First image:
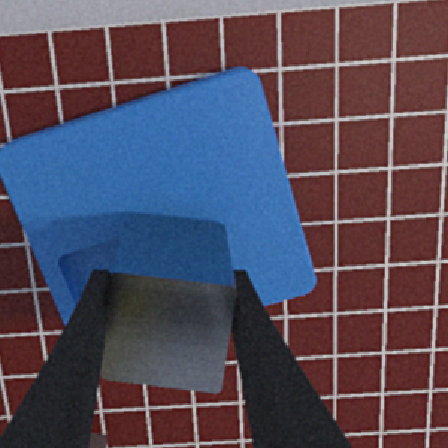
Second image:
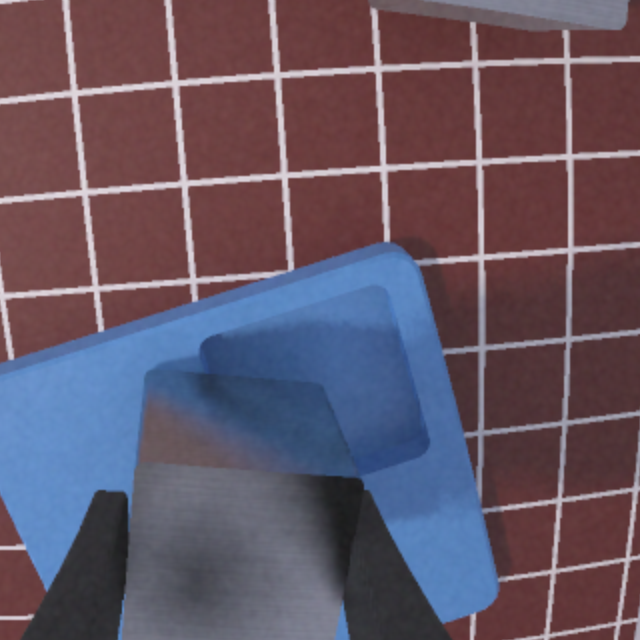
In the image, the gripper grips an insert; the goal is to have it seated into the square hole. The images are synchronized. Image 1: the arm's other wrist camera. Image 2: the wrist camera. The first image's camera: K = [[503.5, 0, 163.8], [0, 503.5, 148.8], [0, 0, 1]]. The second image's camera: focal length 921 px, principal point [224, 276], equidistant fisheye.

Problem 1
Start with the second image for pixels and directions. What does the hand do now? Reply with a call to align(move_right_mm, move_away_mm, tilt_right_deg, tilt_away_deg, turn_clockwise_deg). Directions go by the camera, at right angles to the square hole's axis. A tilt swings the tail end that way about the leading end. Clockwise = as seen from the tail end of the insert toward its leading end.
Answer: align(21.3, -9.5, -2, 0, -24)

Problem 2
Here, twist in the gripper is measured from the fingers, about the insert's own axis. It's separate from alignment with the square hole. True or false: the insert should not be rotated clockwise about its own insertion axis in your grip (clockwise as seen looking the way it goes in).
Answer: True
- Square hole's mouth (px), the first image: [122, 287]
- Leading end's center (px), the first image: [171, 263]
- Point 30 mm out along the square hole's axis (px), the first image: [114, 332]
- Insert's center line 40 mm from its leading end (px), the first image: [167, 324]
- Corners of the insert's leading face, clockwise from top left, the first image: [127, 212], [226, 224], [213, 311], [118, 300]
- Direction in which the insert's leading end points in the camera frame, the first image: [0.04, -0.26, 0.96]
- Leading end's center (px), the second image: [226, 458]
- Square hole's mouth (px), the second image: [318, 399]
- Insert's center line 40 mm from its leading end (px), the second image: [237, 553]
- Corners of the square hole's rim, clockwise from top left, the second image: [193, 341], [385, 280], [433, 452], [254, 508]
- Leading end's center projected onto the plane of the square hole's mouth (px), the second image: [226, 452]
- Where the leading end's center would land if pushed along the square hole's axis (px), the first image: [171, 259]

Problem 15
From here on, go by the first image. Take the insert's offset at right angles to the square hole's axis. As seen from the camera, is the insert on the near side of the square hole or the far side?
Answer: near

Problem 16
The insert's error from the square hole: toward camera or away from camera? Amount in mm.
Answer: Toward camera, 14 mm.
